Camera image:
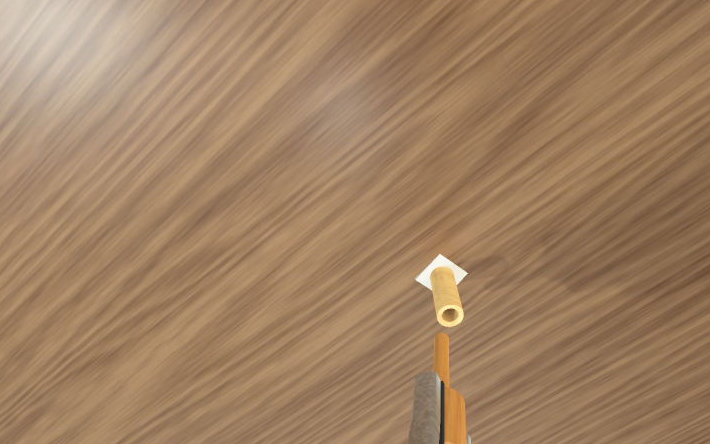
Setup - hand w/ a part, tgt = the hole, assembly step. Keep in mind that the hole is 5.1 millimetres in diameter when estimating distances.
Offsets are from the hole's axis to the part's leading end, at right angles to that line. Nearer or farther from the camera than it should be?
farther
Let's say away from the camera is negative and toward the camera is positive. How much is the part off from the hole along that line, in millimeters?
-7.8 mm
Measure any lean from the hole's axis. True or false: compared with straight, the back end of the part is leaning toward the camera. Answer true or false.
true
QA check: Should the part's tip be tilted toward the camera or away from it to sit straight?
The tip should be tilted 6.6° toward the camera.
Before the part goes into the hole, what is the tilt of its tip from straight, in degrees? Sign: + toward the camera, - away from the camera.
-6.6°
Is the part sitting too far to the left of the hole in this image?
Yes
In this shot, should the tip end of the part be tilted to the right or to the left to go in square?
It should be tilted to the left.
